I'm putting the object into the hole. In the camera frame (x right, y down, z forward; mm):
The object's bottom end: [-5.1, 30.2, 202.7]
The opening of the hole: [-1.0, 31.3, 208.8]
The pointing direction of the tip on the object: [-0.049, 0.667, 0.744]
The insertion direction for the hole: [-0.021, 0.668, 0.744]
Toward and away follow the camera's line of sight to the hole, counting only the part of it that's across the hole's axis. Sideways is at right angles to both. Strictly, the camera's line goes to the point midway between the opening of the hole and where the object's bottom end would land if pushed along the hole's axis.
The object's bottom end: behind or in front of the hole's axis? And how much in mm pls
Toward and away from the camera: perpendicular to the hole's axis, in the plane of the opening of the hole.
In front, 3.3 mm

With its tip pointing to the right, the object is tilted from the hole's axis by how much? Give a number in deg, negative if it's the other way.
-2

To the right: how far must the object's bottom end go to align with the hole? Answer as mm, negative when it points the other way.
4.2
